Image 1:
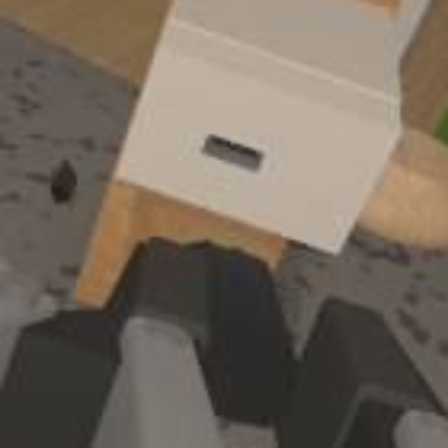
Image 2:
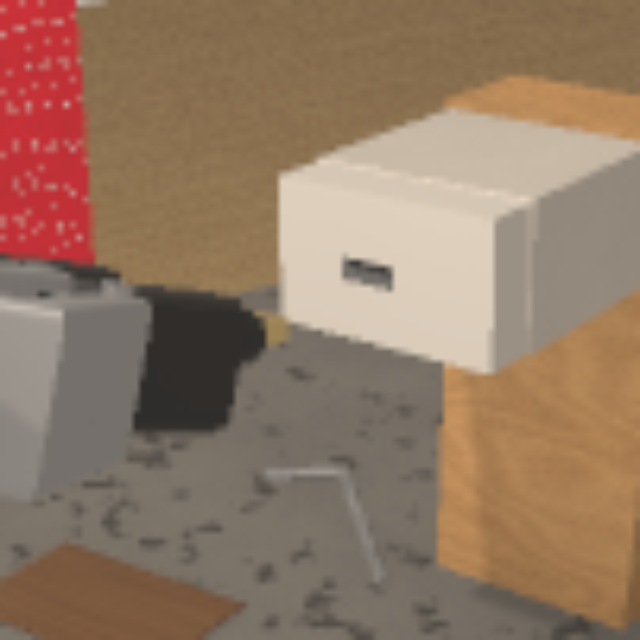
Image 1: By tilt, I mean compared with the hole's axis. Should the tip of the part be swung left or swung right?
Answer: It should be swung right.

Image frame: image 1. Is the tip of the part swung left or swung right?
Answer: It's swung left.

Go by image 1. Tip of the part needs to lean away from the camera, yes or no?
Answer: No

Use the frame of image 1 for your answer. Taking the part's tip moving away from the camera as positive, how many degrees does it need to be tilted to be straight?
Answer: -9.7°

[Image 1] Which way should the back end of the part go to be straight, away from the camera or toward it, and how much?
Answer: Away from the camera, 9.7 degrees.
